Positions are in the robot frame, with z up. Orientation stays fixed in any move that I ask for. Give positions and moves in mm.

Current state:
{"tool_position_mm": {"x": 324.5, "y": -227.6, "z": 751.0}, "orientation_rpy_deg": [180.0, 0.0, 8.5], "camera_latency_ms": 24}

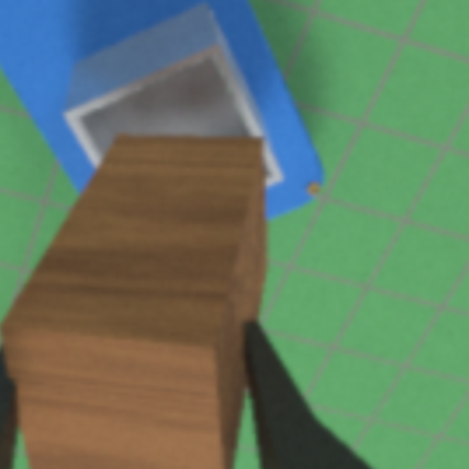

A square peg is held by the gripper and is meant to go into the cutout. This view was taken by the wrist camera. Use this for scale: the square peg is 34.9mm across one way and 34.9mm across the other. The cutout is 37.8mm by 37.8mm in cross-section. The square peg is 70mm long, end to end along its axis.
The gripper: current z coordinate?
751.0 mm
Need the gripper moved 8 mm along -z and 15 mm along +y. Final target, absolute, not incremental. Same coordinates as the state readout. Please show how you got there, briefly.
Now at {"x": 324.5, "y": -227.6, "z": 751.0}
Move by {"x": 0.0, "y": 15.0, "z": -8.0}
x: 324.5 + 0.0 = 324.5
y: -227.6 + 15.0 = -212.6
z: 751.0 - 8.0 = 743.0
So: {"x": 324.5, "y": -212.6, "z": 743.0}
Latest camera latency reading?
24 ms
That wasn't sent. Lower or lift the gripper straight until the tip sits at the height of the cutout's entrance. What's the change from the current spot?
{"x": 0.0, "y": 0.0, "z": -18.4}
